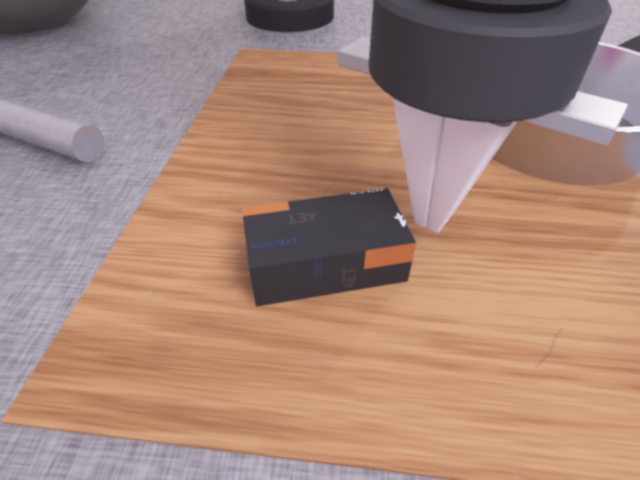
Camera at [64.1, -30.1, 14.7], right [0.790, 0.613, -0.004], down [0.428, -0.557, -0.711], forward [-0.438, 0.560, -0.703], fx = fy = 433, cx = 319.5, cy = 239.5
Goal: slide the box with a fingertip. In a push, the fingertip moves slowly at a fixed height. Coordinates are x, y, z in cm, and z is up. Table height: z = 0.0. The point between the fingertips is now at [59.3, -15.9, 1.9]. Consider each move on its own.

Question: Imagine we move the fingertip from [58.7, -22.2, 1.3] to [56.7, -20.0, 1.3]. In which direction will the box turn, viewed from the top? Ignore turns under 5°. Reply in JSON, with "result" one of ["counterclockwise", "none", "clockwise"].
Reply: {"result": "none"}

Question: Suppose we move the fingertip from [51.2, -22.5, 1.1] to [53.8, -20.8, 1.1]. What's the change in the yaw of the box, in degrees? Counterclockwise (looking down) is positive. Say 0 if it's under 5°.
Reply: 0

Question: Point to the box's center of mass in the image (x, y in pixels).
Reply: [325, 244]
